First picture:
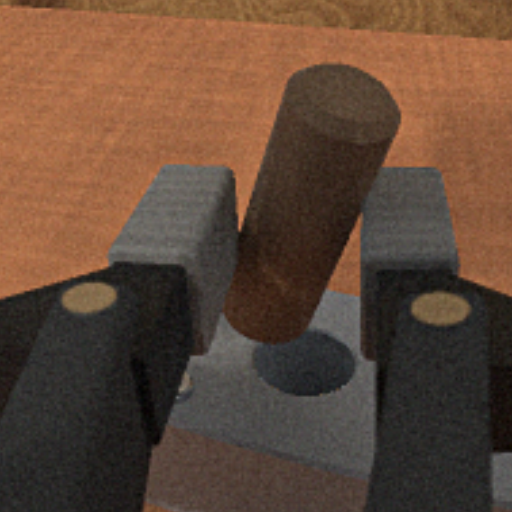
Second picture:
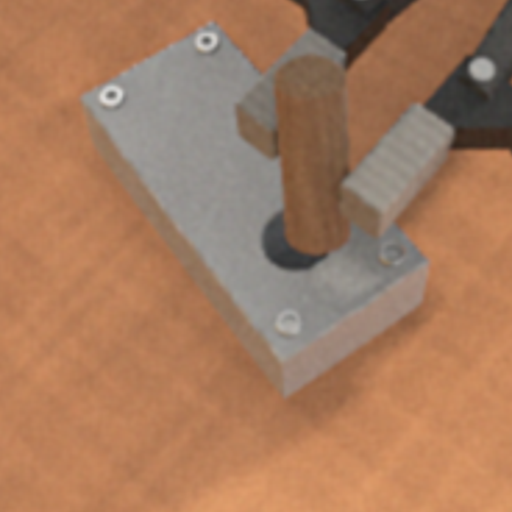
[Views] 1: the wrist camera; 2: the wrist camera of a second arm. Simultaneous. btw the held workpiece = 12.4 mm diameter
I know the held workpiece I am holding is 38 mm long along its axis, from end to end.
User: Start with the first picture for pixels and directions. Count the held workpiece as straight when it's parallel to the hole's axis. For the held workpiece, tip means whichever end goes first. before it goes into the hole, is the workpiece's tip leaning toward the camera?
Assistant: no

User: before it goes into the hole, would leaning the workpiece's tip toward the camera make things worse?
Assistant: no

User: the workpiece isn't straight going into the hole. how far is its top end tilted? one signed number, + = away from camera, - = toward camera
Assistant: -15°

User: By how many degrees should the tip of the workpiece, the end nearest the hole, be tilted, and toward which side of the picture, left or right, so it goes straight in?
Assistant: 13° to the right

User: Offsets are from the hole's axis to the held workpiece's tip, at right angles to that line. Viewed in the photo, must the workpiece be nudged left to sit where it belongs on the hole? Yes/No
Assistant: No

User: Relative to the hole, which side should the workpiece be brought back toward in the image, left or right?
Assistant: Right
